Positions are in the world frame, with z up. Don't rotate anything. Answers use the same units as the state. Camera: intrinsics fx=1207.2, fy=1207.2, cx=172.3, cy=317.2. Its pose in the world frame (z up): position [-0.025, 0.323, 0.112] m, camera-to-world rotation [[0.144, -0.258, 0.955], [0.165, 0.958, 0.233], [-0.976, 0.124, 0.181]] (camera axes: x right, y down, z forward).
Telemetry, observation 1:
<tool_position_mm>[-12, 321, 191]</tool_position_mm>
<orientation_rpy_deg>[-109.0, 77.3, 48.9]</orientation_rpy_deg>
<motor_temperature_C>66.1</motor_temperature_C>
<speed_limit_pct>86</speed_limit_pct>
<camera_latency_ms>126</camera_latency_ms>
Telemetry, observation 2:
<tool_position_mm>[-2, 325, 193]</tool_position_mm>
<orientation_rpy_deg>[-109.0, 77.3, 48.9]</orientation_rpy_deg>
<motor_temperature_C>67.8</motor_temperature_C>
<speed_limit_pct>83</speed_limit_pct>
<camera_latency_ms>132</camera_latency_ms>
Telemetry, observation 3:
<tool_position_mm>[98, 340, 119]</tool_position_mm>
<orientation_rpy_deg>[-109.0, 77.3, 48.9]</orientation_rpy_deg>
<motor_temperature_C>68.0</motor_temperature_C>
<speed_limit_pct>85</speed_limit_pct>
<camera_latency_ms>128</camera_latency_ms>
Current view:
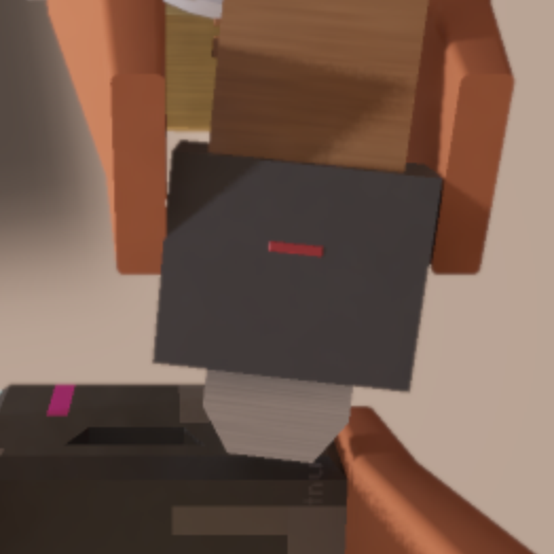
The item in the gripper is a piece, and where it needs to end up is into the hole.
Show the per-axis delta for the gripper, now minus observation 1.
[110, 19, -72]
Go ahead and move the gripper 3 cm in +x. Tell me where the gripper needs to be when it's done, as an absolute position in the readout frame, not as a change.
[128, 340, 119]
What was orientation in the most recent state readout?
[-109.0, 77.3, 48.9]
